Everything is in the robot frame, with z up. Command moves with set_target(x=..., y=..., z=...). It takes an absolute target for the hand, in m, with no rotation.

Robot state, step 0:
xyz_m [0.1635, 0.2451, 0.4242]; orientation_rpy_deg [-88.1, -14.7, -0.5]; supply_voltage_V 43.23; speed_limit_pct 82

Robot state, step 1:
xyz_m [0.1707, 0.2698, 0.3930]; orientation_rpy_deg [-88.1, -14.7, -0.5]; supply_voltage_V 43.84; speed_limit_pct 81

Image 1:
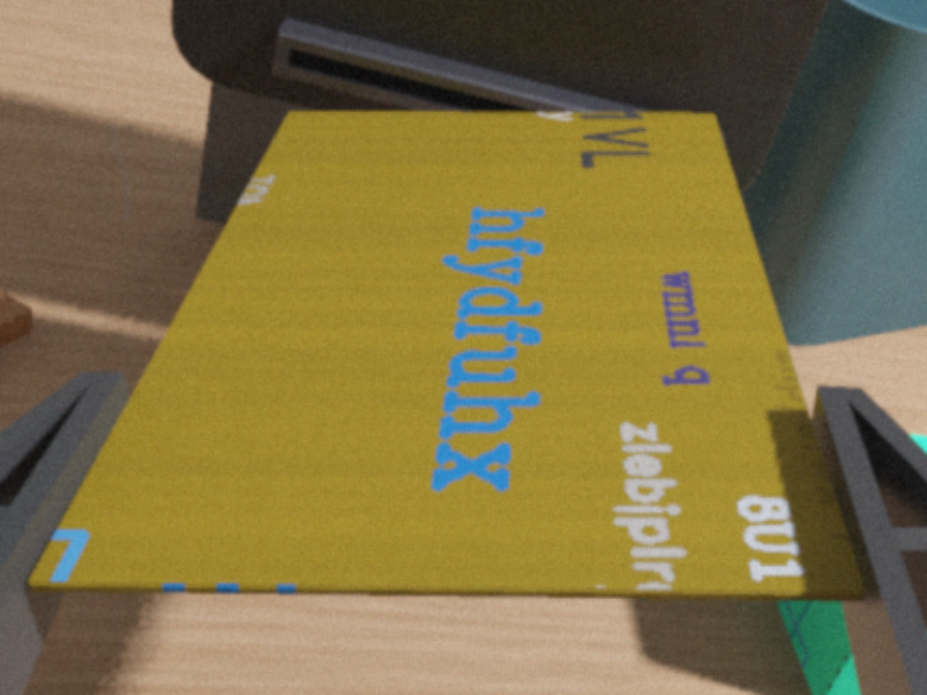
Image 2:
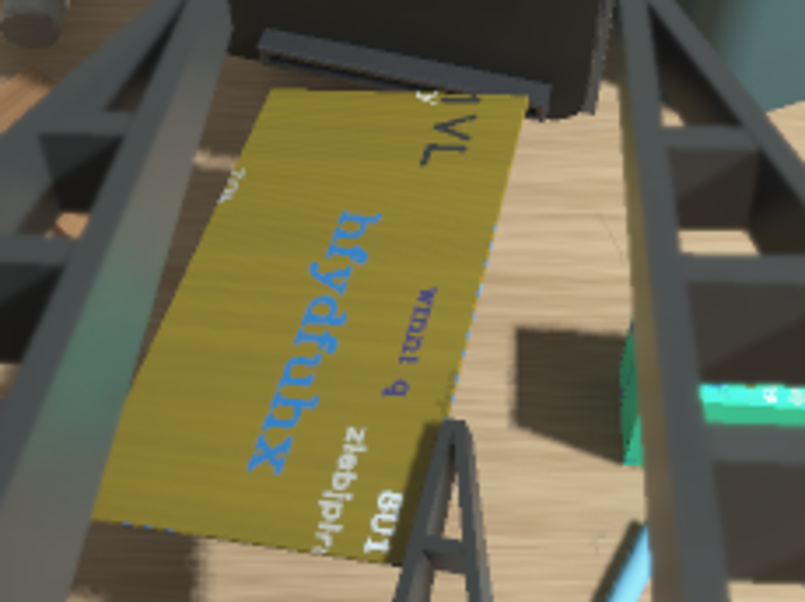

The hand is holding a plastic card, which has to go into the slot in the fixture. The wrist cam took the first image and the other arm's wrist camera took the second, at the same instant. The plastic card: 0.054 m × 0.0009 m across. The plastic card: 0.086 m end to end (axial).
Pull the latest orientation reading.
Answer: [-88.1, -14.7, -0.5]
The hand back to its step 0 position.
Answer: set_target(x=0.1635, y=0.2451, z=0.4242)
